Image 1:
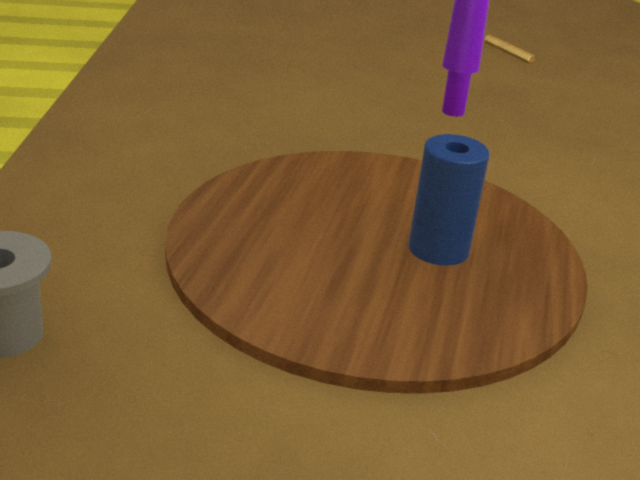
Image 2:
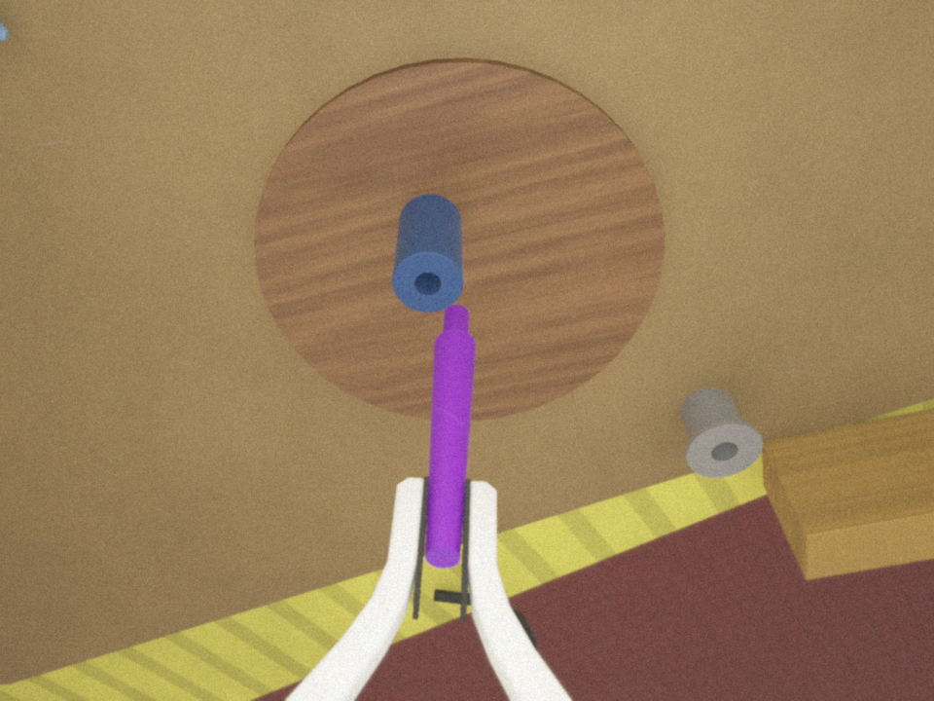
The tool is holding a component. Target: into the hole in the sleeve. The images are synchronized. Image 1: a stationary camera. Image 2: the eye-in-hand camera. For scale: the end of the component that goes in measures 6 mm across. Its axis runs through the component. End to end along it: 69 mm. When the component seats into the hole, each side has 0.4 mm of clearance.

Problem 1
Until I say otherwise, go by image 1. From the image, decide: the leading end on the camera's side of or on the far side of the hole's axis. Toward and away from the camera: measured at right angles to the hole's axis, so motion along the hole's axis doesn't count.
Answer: Camera's side
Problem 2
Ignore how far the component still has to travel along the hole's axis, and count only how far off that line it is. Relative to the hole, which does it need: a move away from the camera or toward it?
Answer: away
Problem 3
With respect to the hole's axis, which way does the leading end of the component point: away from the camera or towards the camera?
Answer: Towards
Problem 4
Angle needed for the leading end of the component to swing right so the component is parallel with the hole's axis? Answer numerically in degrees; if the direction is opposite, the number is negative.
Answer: -1
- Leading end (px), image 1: [453, 112]
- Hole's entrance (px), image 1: [457, 147]
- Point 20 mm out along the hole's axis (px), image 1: [469, 79]
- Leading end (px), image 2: [456, 314]
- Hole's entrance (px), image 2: [427, 283]
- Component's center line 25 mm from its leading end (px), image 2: [452, 382]
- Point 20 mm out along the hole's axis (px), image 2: [425, 329]
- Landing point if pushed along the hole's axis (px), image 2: [456, 286]
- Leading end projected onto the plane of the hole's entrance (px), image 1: [445, 156]
